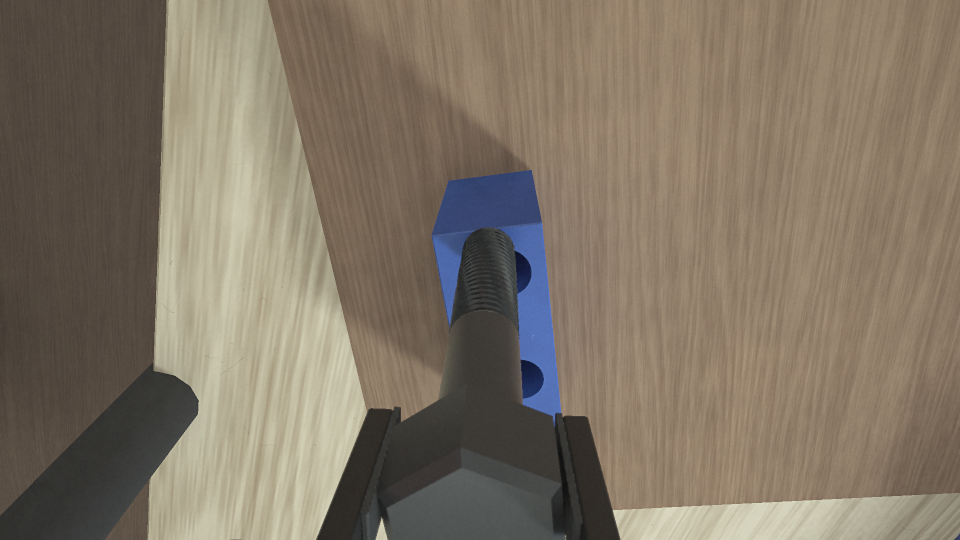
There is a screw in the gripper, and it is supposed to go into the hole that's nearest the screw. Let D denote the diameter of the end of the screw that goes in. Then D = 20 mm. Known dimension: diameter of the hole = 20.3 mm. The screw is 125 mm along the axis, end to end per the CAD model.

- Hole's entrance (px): (505, 273)
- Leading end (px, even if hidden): (488, 250)
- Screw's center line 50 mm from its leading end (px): (485, 316)
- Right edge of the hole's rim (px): (531, 273)
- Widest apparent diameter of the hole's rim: 52 px
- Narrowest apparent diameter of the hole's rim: 47 px
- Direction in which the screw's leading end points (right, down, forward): [0.03, -0.42, 0.91]
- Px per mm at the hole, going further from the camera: 2.3
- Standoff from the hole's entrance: 2.5 mm
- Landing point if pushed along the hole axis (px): (488, 248)
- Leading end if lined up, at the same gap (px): (505, 276)
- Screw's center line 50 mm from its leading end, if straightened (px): (485, 316)
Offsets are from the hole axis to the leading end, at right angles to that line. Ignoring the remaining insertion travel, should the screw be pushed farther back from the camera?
Yes.
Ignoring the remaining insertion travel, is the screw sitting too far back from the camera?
No.
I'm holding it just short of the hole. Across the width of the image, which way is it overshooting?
To the left.
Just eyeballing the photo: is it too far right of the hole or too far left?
It's too far left.
